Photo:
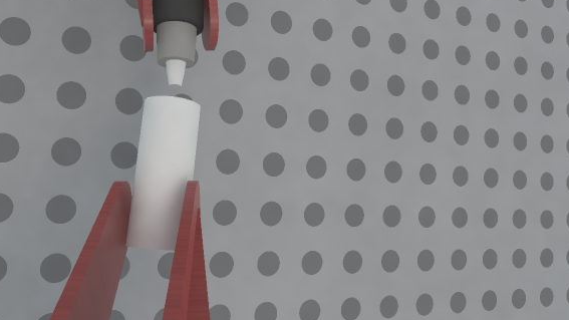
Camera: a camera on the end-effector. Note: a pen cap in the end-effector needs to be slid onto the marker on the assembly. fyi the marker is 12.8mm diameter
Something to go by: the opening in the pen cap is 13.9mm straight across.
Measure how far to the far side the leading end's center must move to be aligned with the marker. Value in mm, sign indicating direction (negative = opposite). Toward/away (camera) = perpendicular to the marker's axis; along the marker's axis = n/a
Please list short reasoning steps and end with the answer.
Leading end at (172, 103), marker at (175, 86)
Gap along the axis ≈ 6.0 mm
Pushed straight on, it lands at (173, 84)
Its miss has a component of 1.4 px to the near side
Scale that way ≈ 0.93 px/mm
Offset = 1.4 / 0.93 = 1.5 mm
Answer: 1.5

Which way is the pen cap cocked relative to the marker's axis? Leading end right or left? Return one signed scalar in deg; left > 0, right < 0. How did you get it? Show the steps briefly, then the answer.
Leading end at (172, 103)
30 mm back along its center line: (161, 202)
If it were straight, that would be at (169, 202)
The difference has a component of 8.7 px left
At about 3.47 px/mm, that's 8.7 / 3.47 = 2.5 mm
Its rear end leans asin(2.5 / 30) = 5° that way, so its leading end points right
Answer: -5
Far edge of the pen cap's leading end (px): (172, 109)
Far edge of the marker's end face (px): (175, 87)
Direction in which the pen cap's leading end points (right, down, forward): [0.08, -0.97, 0.21]
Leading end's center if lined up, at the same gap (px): (174, 104)
